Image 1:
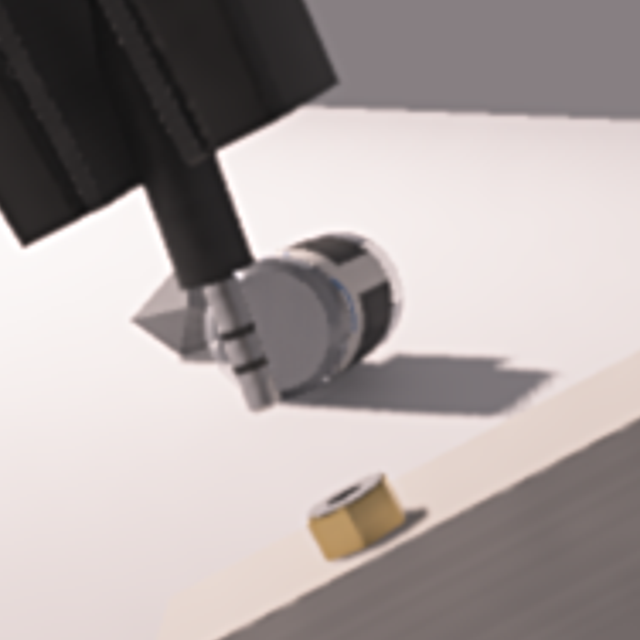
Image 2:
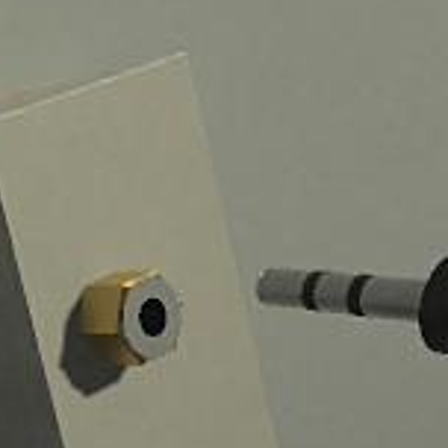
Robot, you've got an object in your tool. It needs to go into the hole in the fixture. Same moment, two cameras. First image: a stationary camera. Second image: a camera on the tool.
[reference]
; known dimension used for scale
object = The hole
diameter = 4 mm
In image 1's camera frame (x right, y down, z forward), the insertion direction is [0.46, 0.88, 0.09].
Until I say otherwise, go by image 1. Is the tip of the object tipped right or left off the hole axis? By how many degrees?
8° left
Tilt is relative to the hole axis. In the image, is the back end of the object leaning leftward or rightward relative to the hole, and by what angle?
Rightward, 8°
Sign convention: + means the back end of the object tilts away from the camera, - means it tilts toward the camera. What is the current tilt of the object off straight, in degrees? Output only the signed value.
-2
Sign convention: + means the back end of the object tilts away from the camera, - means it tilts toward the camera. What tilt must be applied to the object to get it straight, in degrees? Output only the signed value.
+2
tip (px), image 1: (266, 408)
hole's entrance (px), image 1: (344, 495)
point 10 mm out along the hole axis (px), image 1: (296, 406)
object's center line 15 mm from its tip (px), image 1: (214, 266)
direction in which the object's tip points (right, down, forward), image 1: [0.33, 0.94, 0.11]
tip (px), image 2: (264, 285)
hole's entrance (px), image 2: (152, 317)
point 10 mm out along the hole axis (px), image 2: (254, 315)
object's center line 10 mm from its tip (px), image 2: (391, 298)
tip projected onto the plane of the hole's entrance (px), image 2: (148, 290)
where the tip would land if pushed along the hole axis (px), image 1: (319, 507)
